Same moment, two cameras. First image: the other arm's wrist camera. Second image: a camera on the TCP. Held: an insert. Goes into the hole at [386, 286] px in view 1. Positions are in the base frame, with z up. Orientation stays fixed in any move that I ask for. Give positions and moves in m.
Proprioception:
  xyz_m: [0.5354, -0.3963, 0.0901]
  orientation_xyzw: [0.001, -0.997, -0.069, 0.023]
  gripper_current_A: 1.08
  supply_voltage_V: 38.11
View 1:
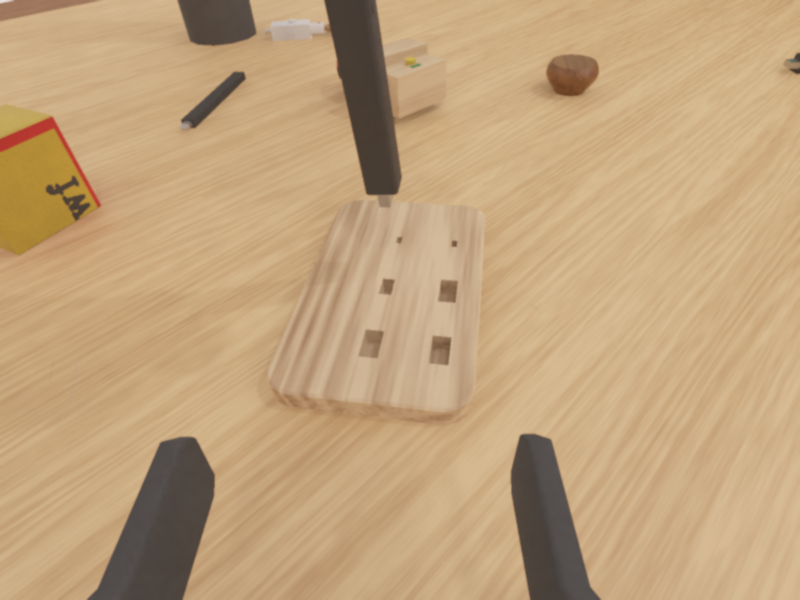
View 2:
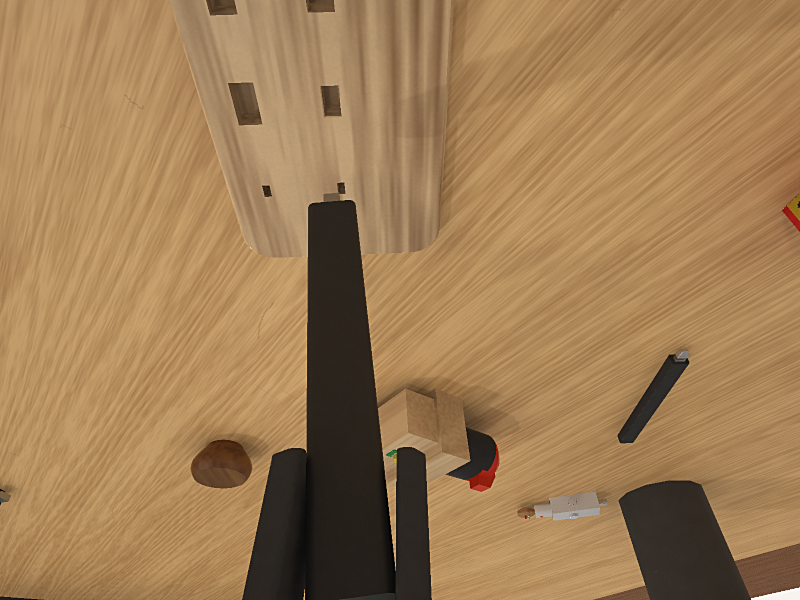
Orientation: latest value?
[0.001, -0.997, -0.069, 0.023]

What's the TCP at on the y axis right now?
-0.3963 m
